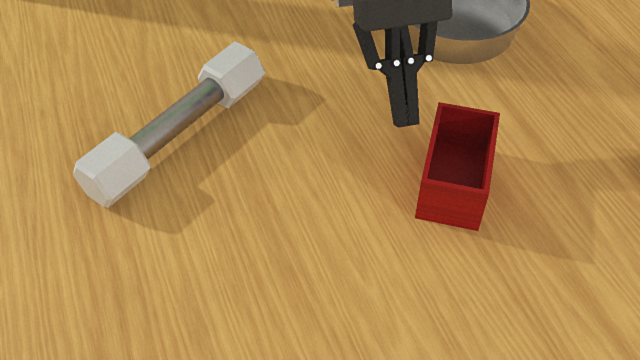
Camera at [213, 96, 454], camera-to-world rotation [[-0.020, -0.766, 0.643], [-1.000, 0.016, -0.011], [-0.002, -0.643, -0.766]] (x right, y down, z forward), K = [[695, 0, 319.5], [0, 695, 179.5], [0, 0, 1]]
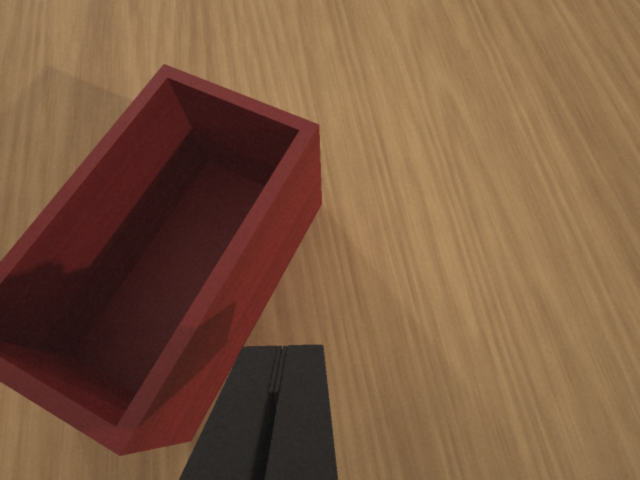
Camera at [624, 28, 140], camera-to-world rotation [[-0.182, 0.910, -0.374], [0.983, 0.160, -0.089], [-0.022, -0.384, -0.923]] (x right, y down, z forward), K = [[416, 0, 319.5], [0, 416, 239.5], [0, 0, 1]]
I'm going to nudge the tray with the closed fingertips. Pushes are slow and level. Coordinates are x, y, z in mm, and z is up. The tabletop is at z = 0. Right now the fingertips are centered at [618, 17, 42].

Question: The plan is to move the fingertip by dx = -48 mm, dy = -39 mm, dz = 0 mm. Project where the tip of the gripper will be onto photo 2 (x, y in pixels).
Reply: [183, 170]

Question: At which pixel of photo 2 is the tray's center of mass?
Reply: [181, 259]

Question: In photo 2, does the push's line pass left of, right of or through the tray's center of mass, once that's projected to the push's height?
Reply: Right of it

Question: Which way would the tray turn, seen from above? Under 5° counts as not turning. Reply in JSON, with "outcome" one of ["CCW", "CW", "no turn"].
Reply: {"outcome": "CCW"}
